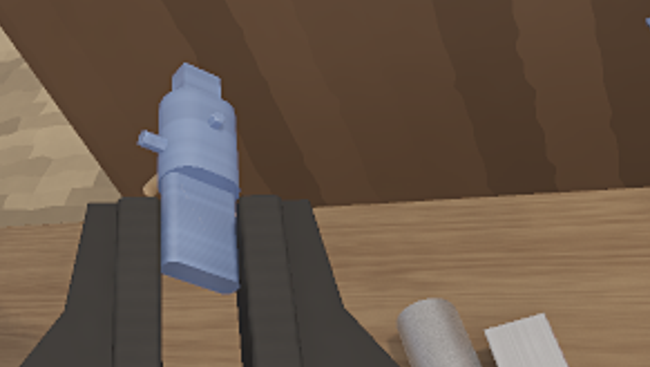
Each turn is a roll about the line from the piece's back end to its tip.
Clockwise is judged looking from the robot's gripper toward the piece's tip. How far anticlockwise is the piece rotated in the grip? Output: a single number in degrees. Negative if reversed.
-30.8

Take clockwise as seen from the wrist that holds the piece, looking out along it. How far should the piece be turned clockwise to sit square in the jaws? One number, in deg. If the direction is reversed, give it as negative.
-30.8

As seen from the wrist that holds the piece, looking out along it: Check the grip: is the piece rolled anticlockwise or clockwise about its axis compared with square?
Clockwise
